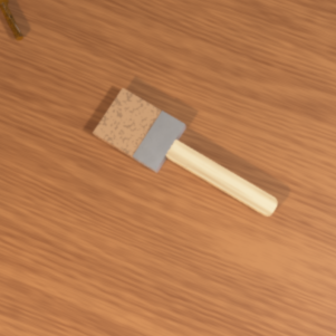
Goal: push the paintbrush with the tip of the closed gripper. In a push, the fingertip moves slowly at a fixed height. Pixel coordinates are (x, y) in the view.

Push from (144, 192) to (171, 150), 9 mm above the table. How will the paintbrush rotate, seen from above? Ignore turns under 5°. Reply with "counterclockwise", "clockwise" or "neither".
neither
